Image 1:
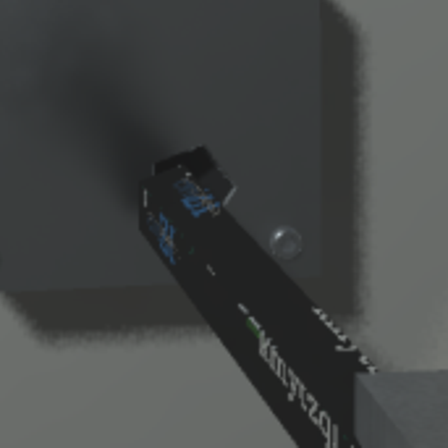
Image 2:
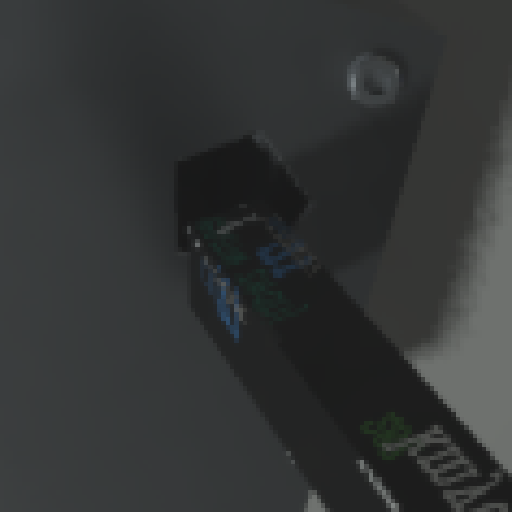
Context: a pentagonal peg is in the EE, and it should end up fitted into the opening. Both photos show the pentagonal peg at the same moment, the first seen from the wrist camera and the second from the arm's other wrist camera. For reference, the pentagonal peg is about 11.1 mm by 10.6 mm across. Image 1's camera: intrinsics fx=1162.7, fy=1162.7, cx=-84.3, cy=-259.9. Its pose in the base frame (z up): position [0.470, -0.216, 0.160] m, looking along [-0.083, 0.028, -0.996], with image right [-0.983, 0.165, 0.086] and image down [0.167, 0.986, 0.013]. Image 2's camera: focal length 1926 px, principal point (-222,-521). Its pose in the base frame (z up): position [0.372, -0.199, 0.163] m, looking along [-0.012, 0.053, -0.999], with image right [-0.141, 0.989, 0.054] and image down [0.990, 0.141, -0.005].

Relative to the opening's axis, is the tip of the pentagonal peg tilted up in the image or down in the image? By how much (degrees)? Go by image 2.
down, 1.8°
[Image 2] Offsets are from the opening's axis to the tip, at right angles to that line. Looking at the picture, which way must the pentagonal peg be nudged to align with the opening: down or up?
Up
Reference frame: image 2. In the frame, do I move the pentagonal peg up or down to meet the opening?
up
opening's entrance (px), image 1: (191,189)
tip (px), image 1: (170,202)
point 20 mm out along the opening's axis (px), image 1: (241,251)
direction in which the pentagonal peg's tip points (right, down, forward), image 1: [-0.11, 0.00, 0.99]
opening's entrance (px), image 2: (237,205)
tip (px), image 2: (241,261)
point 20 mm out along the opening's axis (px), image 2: (313,301)
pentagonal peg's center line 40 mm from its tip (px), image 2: (417,485)
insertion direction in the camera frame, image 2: [-0.05, 0.00, 1.00]
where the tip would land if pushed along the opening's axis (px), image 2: (233,250)
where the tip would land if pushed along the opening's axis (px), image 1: (164,195)
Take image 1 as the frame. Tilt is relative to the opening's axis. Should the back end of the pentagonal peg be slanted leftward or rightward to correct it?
It should be slanted leftward.
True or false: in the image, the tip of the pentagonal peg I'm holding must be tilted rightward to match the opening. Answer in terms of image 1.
True
